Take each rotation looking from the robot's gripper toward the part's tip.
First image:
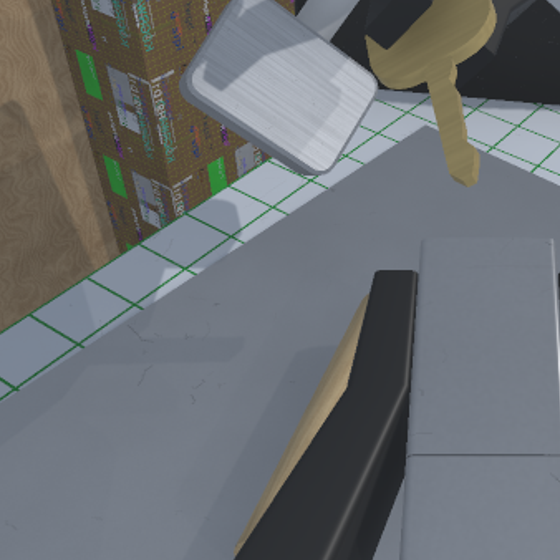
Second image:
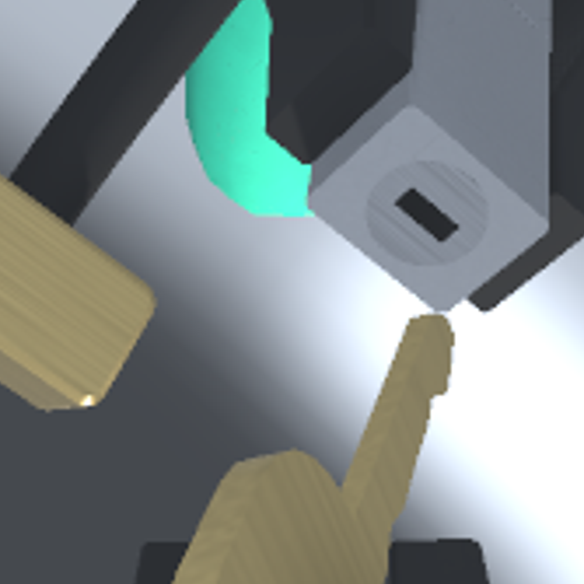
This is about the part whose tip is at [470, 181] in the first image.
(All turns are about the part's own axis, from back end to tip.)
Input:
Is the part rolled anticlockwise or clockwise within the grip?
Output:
Anticlockwise
